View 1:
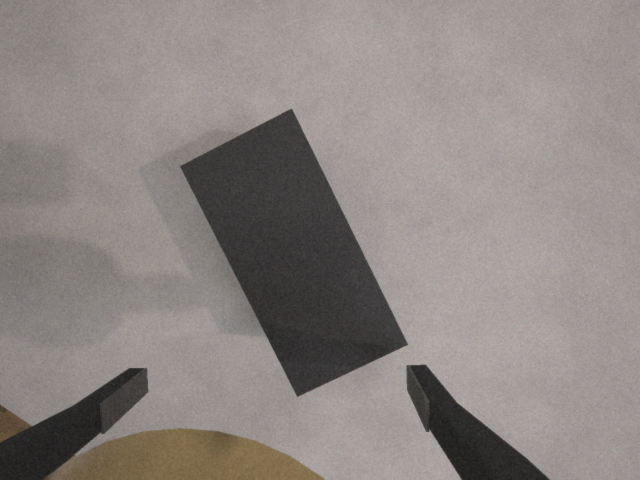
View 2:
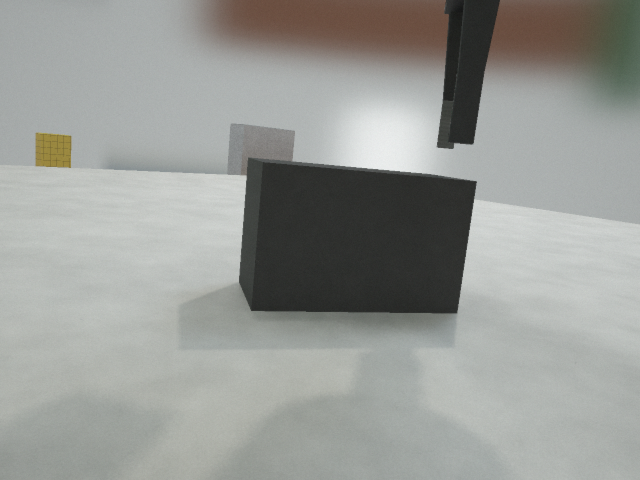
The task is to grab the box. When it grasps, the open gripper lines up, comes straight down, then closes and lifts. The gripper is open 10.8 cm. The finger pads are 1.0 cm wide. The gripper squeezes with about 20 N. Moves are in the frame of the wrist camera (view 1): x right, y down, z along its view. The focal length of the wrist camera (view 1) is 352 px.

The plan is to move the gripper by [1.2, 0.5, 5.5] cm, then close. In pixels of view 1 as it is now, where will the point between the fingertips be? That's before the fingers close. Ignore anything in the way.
[309, 349]

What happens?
It slips out as the fingers close.

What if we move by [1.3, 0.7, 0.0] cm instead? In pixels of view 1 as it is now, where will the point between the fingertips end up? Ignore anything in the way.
[307, 395]

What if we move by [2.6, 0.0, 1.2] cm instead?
[336, 367]
